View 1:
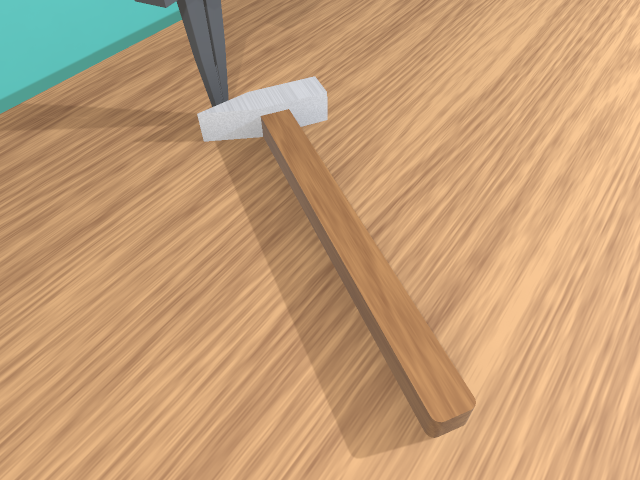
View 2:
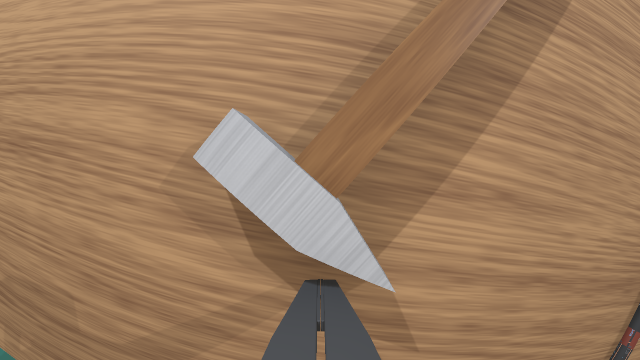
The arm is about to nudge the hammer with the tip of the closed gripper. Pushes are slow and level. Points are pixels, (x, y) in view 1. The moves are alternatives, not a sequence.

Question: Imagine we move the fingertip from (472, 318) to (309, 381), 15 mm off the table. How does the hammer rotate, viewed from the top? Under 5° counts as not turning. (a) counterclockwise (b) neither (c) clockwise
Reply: c

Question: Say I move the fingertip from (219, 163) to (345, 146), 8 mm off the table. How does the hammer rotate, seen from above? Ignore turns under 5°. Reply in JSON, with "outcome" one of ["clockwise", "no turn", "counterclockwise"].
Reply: {"outcome": "counterclockwise"}

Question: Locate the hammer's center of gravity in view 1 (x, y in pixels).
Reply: (282, 124)

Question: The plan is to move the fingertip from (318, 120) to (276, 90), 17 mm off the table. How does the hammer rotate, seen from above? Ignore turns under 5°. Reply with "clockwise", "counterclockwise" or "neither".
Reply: counterclockwise

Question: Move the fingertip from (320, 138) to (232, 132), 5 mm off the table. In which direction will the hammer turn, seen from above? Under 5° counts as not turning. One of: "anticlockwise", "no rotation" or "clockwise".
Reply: clockwise

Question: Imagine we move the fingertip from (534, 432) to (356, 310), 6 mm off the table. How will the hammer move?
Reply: It slides, and turns clockwise by about 10° (seen from above).
